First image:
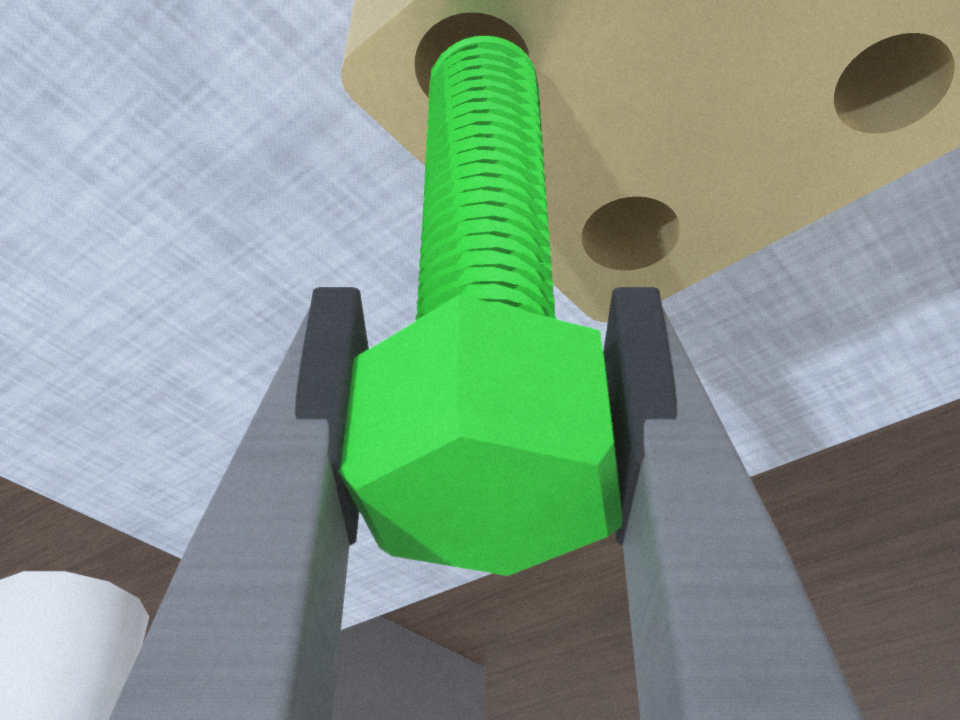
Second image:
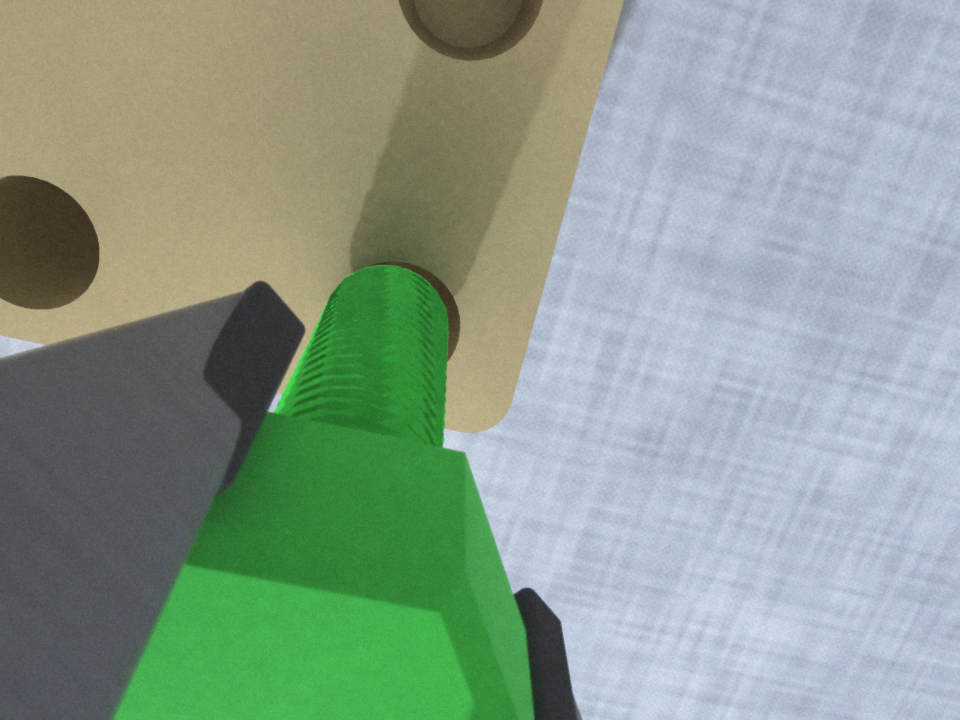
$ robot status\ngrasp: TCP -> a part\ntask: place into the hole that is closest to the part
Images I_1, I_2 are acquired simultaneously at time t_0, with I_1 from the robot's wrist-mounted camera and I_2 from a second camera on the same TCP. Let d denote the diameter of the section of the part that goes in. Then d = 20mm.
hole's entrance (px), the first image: [472, 67]
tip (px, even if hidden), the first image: [484, 83]
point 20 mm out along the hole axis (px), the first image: [471, 131]
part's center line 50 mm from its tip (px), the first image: [485, 275]
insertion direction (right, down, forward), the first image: [0.00, -0.76, 0.65]
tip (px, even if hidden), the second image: [386, 322]
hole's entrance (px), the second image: [394, 325]
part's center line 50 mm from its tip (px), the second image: [349, 472]
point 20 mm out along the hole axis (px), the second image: [385, 370]
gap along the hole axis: 5 mm
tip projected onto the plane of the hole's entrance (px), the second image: [388, 313]
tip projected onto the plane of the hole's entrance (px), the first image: [484, 69]
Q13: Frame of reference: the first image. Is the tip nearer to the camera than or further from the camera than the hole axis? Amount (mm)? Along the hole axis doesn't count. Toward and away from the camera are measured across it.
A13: 0 mm
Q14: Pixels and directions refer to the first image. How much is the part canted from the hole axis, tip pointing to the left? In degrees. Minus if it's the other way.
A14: 0
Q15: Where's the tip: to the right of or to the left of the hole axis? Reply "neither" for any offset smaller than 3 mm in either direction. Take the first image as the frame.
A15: neither
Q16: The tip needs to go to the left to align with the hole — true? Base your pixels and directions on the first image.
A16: yes
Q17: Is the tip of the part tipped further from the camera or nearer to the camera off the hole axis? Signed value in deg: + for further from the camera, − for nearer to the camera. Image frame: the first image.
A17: 0
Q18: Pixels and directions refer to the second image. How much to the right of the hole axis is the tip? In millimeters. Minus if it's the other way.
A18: -1
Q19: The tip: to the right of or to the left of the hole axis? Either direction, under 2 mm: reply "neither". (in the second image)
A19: neither
